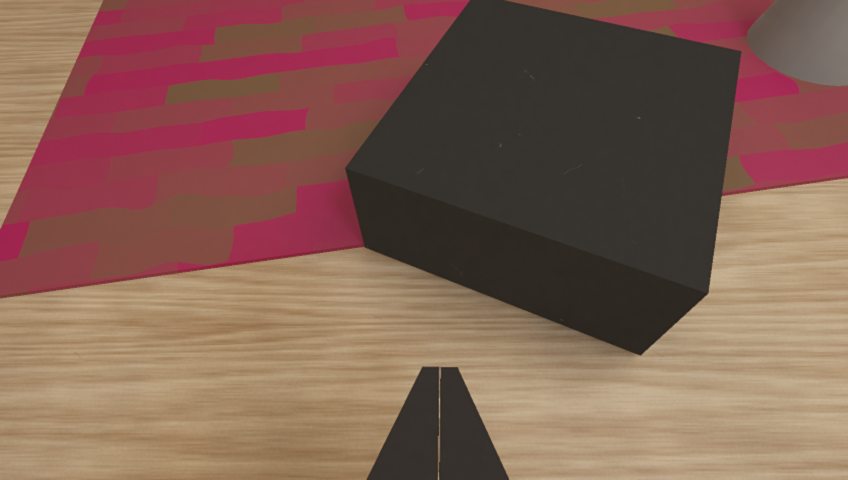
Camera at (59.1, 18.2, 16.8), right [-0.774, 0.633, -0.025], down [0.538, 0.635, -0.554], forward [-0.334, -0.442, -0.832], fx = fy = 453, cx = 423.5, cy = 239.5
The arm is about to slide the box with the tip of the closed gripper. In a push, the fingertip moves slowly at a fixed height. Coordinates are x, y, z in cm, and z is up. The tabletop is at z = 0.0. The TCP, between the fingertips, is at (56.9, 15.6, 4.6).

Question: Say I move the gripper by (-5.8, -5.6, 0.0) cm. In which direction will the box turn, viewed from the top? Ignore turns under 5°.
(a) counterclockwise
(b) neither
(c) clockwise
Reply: c

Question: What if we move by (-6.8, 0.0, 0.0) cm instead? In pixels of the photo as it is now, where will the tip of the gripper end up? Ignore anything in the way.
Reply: (604, 249)

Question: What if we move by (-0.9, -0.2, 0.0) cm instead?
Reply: (458, 362)

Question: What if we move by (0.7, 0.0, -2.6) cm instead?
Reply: (422, 427)

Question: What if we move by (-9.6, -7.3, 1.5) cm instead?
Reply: (506, 65)

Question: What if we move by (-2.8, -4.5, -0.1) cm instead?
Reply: (416, 229)
